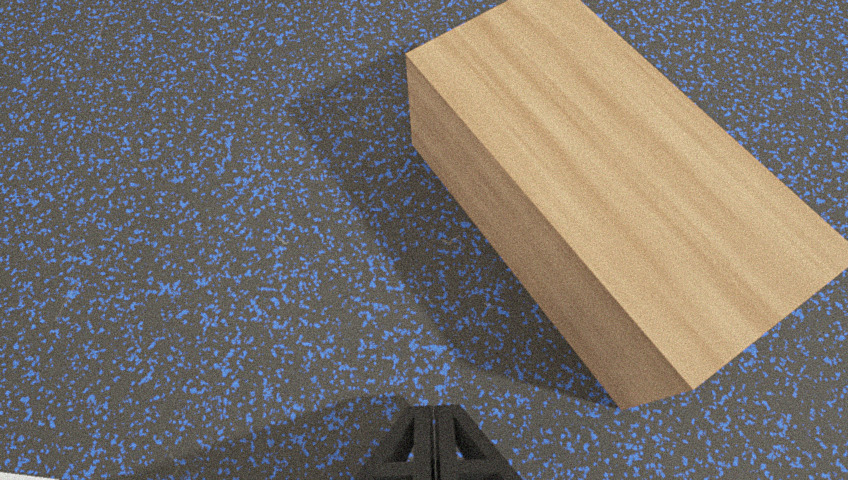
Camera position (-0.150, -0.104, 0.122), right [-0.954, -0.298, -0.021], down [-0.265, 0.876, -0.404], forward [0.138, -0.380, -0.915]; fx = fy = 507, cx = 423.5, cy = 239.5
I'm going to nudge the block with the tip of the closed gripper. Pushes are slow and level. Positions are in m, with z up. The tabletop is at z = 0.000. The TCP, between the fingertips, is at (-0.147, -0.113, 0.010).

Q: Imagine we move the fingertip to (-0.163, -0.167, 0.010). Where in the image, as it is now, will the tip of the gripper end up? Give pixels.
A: (560, 213)

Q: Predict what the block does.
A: It slides along with almost no turn.
